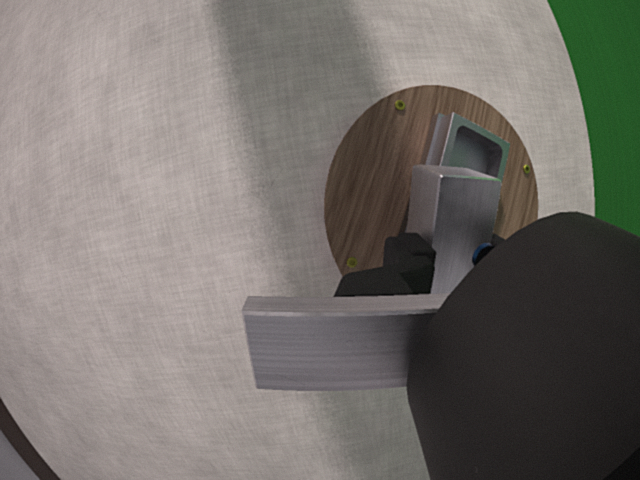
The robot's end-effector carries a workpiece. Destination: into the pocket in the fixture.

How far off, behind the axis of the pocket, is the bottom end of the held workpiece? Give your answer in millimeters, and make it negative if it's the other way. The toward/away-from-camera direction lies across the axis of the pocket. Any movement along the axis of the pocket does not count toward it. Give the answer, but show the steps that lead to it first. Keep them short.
Leading end at (432, 241), pocket at (467, 197)
Gap along the axis ≈ 16.2 mm
Pushed straight in, it lands at (417, 235)
Its miss has a component of 42.5 px toward the viewer
Scale that way ≈ 1.88 px/mm
Offset = 42.5 / 1.88 = 22.6 mm
Final answer: -22.6
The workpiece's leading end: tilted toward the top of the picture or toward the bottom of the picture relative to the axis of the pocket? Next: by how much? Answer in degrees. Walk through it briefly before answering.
Leading end at (432, 241)
20 mm back along its center line: (455, 264)
If it were straight, that would be at (457, 252)
The difference has a component of 12.6 px toward the bottom of the picture
At about 2.98 px/mm, that's 12.6 / 2.98 = 4.2 mm
Its back end leans asin(4.2 / 20) = 12° that way, so its leading end points toward the top of the picture
Final answer: up, 12 degrees
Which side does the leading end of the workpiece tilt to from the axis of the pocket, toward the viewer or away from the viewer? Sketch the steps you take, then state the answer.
Leading end at (432, 241)
20 mm back along its center line: (455, 264)
If it were straight, that would be at (457, 252)
The difference has a component of 1.8 px away from the viewer
At about 2.45 px/mm, that's 1.8 / 2.45 = 0.7 mm
Its back end leans asin(0.7 / 20) = 2° that way, so its leading end points toward the viewer
Final answer: toward
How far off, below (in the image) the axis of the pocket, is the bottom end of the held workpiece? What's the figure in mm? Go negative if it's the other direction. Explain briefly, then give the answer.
Leading end at (432, 241), pocket at (467, 197)
Gap along the axis ≈ 16.2 mm
Pushed straight in, it lands at (417, 235)
Its miss has a component of 47.1 px toward the bottom of the picture
Scale that way ≈ 2.18 px/mm
Offset = 47.1 / 2.18 = 21.6 mm
Final answer: 21.6
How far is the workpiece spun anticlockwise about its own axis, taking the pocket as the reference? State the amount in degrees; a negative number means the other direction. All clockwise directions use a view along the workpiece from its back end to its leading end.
18
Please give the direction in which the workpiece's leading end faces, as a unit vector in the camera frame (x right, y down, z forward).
[-0.06, -0.38, 0.92]
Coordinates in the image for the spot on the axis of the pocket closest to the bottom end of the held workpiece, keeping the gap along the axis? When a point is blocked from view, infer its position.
(486, 198)
